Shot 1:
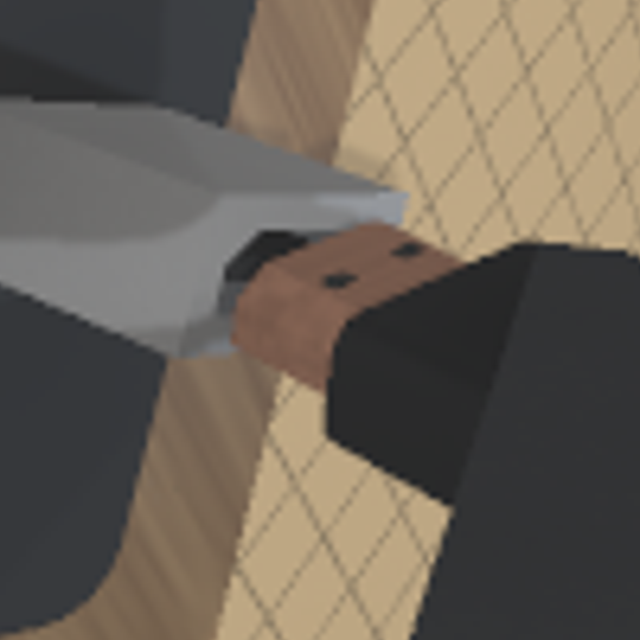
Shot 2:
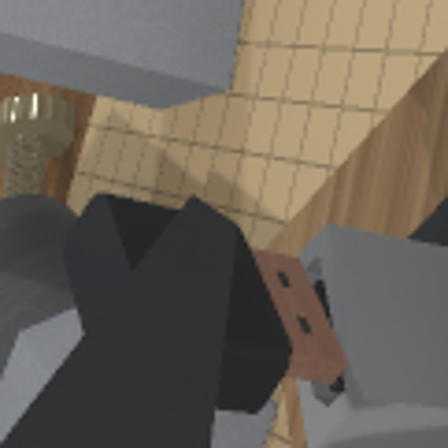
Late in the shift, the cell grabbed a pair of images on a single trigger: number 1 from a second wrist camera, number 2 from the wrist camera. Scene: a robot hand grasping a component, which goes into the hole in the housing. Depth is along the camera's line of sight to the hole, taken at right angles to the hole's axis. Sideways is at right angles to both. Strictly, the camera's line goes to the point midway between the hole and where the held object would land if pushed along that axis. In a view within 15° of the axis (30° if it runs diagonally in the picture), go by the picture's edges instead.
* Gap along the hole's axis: 0.6 mm
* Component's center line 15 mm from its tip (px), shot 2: x=199, y=305
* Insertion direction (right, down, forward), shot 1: [-0.83, -0.19, 0.52]
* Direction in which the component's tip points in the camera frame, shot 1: [-0.80, -0.26, 0.54]
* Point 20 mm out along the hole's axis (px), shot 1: x=582, y=380
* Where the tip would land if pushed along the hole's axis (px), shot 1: x=307, y=270
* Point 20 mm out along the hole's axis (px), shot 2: x=155, y=310
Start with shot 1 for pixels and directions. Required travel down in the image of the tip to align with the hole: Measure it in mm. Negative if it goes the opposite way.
0.2
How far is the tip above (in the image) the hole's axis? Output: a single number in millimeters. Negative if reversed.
0.2
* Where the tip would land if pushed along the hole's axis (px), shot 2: x=316, y=326
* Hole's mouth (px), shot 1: x=300, y=270
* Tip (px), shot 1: x=315, y=273
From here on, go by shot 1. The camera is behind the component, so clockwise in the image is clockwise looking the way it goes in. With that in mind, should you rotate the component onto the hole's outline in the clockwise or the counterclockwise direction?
Rotate it in the clockwise direction.
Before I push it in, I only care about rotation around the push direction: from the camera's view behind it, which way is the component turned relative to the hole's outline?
Counterclockwise
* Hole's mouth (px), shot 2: x=318, y=333
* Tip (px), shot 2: x=312, y=325
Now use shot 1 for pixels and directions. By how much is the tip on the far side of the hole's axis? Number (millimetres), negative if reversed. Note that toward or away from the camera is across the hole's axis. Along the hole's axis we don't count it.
0.7
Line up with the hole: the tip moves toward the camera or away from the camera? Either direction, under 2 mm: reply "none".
none
